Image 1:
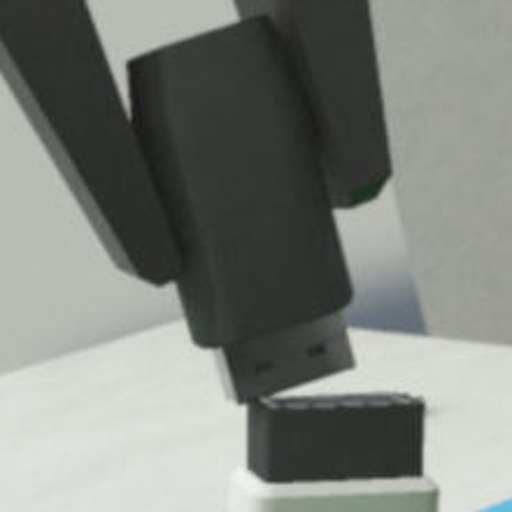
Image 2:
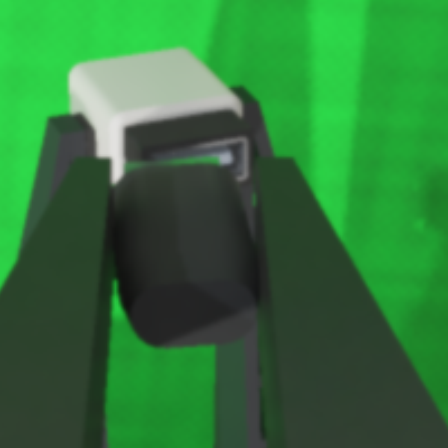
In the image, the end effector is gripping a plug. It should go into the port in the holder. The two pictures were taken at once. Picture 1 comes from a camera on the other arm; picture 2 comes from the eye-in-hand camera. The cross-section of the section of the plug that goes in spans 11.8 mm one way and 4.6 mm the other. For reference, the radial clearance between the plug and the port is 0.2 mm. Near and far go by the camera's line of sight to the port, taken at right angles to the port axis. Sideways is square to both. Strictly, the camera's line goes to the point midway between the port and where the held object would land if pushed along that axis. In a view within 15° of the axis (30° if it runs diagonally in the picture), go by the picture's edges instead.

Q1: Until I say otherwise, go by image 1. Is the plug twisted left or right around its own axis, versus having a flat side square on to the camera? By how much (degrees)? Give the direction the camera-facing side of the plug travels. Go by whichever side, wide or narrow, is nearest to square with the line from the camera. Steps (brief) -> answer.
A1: Across its tip, its midline runs from [231, 403] to [348, 365]
Square to the camera, that would run from [229, 400] to [352, 368]
So it's rolled about 15° right
Answer: Right, 15°
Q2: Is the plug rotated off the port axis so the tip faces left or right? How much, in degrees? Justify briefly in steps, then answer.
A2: Tip at [290, 384]
30 mm back along its center line: [206, 75]
If it were straight, that would be at [294, 60]
The difference has a component of 87.2 px left
At about 11.22 px/mm, that's 87.2 / 11.22 = 7.8 mm
Its rear end leans asin(7.8 / 30) = 15° that way, so its tip points right
Answer: Right, 15°
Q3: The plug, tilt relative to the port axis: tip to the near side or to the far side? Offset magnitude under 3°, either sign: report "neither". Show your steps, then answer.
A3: If it were straight, the plug would be seen about 82° from end-on
It's seen about 77° from end-on
Its rear end leans 82 - 77 = 5° to the near side, so its tip points to the far side
Answer: Far side
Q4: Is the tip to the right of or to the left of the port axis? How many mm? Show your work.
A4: Tip at [290, 384], port at [333, 400]
Gap along the axis ≈ 1.7 mm
Pushed straight in, it lands at [289, 402]
Its miss has a component of 43.7 px left
Scale that way ≈ 10.76 px/mm
Offset = 43.7 / 10.76 = 4.1 mm
Answer: Left, 4.1 mm
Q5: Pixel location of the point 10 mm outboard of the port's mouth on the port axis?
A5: [335, 296]
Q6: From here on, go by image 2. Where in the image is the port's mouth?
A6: [198, 166]
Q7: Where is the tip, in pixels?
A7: [171, 175]
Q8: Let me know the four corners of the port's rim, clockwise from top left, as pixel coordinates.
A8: [151, 156], [243, 140], [243, 176], [152, 192]
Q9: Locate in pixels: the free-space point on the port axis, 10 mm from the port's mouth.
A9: [227, 199]
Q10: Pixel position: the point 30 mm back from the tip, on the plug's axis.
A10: [191, 298]
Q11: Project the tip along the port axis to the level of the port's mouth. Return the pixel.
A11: [167, 169]
